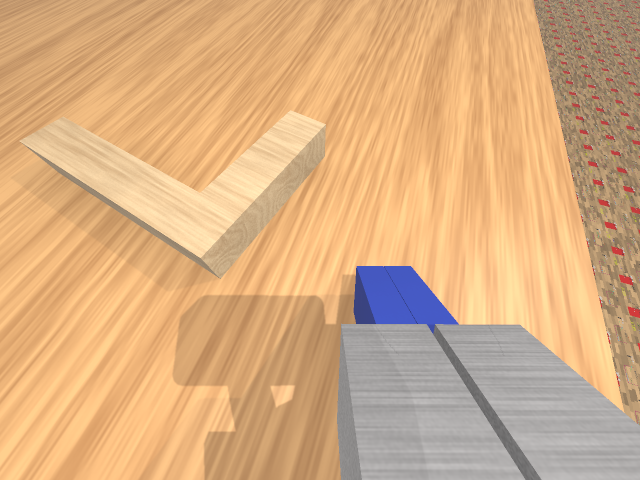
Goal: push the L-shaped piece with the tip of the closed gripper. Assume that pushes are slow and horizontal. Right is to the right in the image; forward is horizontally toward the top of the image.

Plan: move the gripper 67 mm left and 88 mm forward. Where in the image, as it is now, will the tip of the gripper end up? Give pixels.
(259, 154)

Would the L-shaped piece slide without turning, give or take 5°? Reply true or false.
false
